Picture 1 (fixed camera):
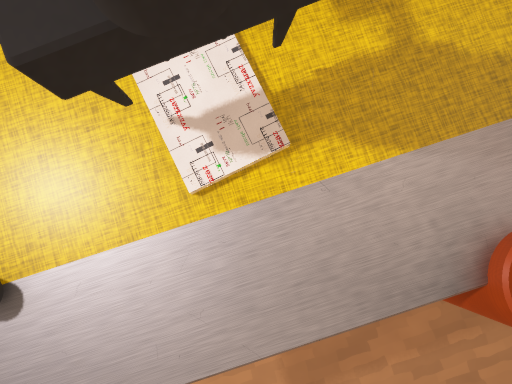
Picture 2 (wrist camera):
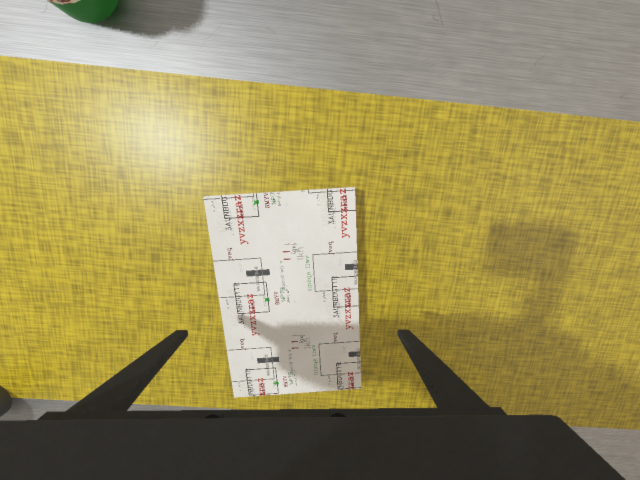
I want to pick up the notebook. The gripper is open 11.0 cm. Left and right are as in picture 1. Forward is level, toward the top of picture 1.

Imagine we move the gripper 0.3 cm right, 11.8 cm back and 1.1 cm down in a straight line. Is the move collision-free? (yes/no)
yes
